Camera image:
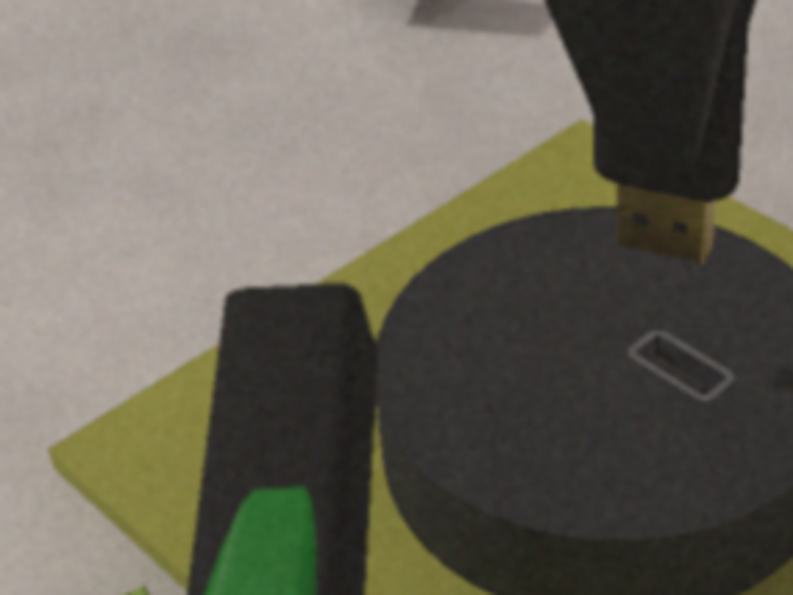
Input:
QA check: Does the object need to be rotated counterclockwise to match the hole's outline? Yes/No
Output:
No
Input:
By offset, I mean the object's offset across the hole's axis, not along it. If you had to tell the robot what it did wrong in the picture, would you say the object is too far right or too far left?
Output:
I'd say it's too far left.
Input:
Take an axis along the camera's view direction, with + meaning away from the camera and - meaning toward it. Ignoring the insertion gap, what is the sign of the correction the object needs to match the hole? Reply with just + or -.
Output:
-
